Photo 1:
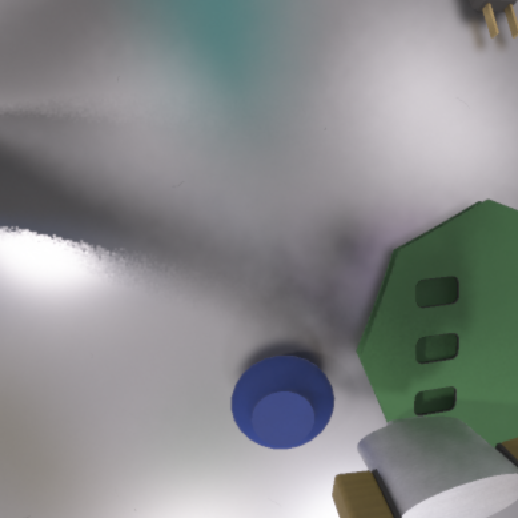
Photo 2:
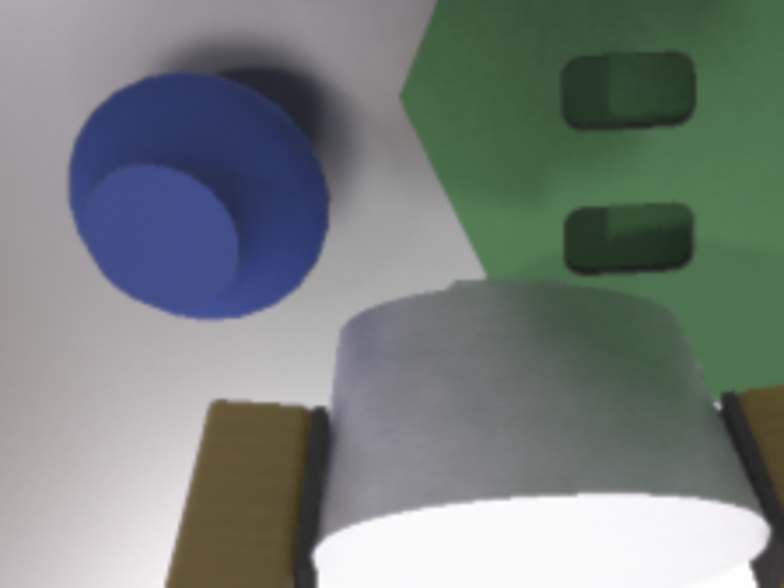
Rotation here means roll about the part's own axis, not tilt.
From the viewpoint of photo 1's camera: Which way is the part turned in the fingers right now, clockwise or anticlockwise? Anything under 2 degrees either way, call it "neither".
neither
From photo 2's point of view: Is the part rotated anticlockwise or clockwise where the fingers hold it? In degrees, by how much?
0 degrees
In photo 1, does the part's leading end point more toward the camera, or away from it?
Away
